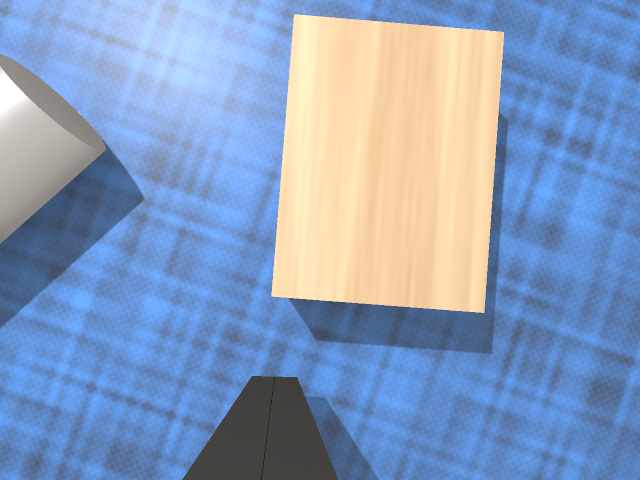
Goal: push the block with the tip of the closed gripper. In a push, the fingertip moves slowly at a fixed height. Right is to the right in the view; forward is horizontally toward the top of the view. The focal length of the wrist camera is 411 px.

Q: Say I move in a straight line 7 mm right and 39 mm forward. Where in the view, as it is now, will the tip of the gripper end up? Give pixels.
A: [300, 252]

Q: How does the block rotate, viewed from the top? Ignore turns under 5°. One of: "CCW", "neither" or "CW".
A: CW
